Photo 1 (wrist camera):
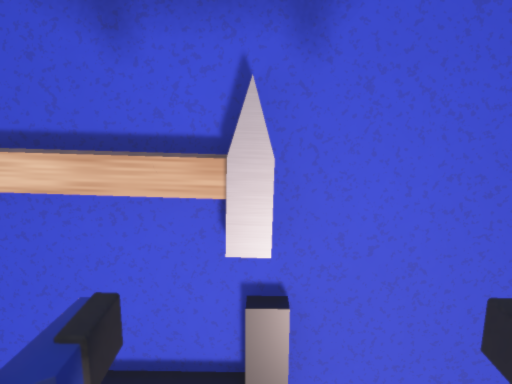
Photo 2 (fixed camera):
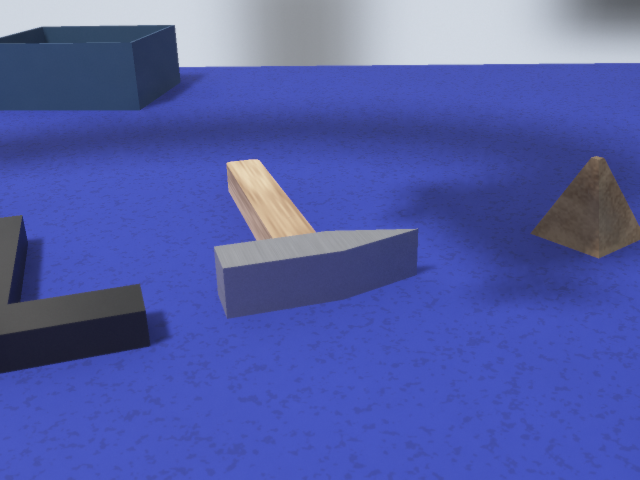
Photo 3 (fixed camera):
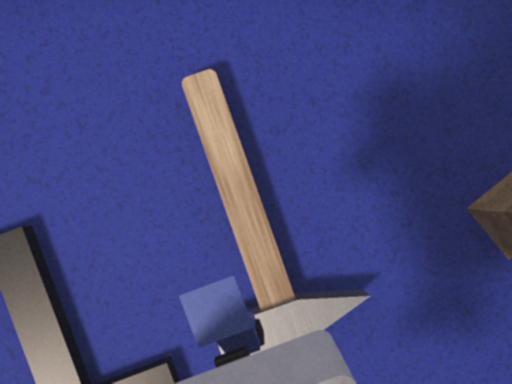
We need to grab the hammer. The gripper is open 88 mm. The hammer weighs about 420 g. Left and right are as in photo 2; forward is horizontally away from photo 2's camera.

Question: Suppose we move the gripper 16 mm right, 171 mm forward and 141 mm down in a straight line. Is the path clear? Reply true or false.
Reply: true
